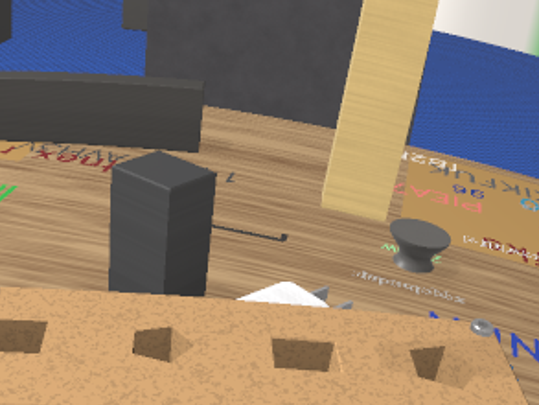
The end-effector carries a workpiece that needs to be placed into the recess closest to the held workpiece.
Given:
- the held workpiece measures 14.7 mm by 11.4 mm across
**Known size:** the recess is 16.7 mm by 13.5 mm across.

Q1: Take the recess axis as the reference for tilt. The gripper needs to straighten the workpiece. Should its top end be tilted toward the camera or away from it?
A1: toward

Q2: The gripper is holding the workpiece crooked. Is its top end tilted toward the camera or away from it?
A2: away

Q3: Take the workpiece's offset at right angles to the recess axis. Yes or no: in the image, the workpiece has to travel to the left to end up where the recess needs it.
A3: Yes

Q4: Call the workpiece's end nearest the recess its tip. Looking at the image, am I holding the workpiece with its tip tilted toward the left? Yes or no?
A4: Yes

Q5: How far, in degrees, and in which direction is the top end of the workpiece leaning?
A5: 2.7° to the right
